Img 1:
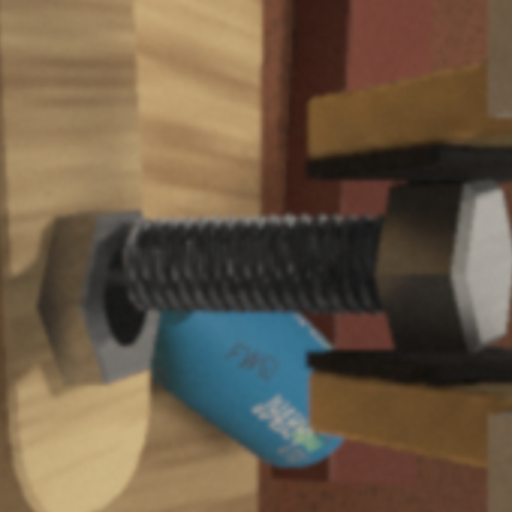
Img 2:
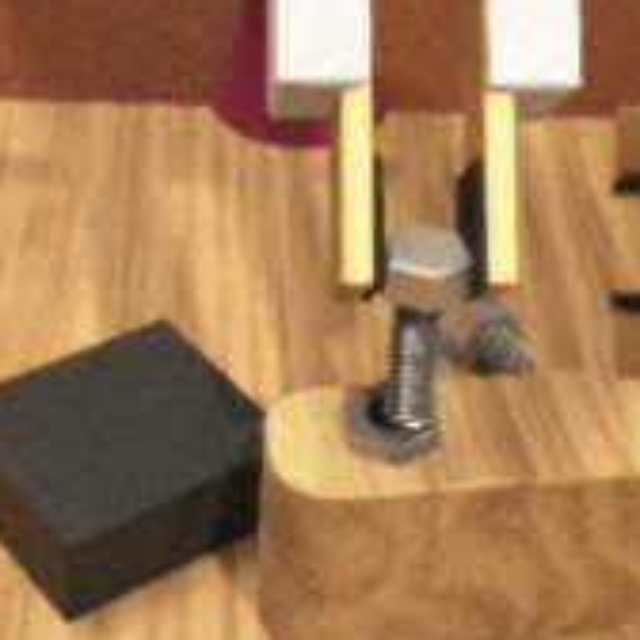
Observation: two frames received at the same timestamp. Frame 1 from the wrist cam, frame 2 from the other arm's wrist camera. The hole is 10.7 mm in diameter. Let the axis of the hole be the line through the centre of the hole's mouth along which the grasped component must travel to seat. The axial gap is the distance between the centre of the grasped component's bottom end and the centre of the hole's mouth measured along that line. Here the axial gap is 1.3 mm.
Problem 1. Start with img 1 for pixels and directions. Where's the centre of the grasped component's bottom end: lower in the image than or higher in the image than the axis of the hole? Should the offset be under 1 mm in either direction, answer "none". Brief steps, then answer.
Tip at (144, 264), hole at (126, 295)
Gap along the axis ≈ 1.3 mm
Pushed straight in, it lands at (132, 264)
Its miss has a component of 31.0 px up in the image
Scale that way ≈ 9.62 px/mm
Offset = 31.0 / 9.62 = 3.2 mm
Answer: higher
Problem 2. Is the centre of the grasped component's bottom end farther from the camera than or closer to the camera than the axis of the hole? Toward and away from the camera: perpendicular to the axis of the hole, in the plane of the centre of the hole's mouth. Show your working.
Img 1: tip at (144, 264), hole at (126, 295)
Img 2: tip at (409, 411), hole at (391, 412)
Let g be the gap along the axis, d the offset away from img 1's camera, and s the offset downward in img 1
s ≈ -3.2 mm
In img 1 it looks 1.8 mm out along the axis: 0.9 g + 0.44 d = 1.8
In img 2 it looks 0.4 mm out along the axis: 0.76 g - 0.64 d - 0.1 s = 0.4
Solving: g = 1.3 mm, d = 1.4 mm
Answer: farther
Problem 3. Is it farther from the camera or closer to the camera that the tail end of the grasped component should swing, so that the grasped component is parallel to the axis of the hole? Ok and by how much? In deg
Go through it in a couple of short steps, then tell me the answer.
Tip at (144, 264)
30 mm back along its center line: (422, 264)
If it were straight, that would be at (427, 264)
The difference has a component of 4.7 px closer to the camera
At about 2.84 px/mm, that's 4.7 / 2.84 = 1.7 mm
Its tail end leans asin(1.7 / 30) = 3° that way, so its tip points farther from the camera
Answer: farther, 3°
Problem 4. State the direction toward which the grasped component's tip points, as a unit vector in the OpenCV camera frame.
[-0.87, 0.00, 0.49]
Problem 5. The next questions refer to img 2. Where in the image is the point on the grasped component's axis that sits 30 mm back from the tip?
(422, 278)
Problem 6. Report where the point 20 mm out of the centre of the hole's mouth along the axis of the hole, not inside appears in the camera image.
(400, 328)
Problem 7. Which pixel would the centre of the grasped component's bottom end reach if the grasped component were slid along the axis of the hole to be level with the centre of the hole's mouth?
(409, 417)
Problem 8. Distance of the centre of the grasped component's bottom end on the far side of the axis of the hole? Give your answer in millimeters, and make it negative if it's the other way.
-0.8
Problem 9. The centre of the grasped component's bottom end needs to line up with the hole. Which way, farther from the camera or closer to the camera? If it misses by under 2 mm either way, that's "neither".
neither
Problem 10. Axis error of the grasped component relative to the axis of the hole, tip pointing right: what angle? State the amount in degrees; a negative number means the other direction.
1
